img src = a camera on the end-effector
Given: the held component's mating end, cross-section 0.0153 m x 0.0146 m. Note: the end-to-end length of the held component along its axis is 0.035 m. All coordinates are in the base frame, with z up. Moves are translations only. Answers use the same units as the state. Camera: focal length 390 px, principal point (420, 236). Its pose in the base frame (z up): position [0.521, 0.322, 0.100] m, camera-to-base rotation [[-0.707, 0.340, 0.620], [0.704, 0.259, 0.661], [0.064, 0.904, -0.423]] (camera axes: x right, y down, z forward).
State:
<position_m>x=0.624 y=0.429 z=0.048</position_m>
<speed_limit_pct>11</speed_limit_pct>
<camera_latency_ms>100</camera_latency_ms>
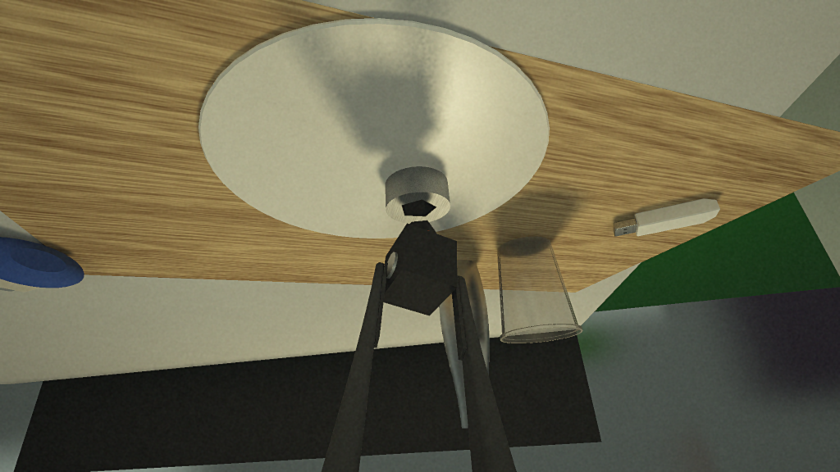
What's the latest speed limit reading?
11%

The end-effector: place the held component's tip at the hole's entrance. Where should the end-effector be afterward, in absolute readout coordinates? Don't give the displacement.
x=0.623 y=0.427 z=0.039

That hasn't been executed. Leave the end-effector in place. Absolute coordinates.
x=0.624 y=0.429 z=0.048
